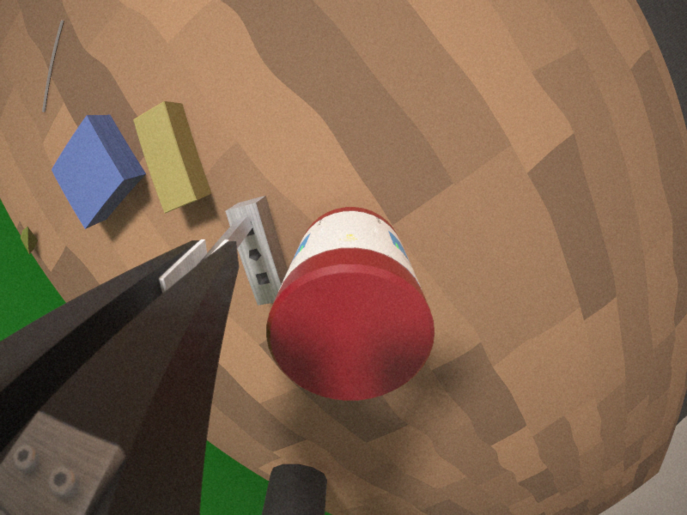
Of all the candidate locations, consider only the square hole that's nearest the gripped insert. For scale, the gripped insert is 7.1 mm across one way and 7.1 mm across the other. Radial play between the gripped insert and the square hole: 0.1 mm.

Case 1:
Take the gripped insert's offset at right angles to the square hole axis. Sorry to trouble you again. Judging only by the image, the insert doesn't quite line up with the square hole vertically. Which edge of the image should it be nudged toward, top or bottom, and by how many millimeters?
Bottom, 3.8 mm
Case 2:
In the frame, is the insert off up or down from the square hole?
up
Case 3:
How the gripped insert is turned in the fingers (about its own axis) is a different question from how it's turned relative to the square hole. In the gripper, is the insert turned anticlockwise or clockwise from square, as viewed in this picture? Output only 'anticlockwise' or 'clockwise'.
anticlockwise
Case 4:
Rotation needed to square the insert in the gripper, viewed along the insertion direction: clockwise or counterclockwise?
Clockwise
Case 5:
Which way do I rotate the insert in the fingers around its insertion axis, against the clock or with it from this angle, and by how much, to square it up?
With the clock, 20°
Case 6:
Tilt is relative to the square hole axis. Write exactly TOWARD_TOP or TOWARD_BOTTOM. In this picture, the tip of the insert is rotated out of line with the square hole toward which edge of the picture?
TOWARD_TOP
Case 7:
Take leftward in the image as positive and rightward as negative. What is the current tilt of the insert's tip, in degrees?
3°
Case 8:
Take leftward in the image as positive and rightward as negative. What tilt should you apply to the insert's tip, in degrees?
-3°
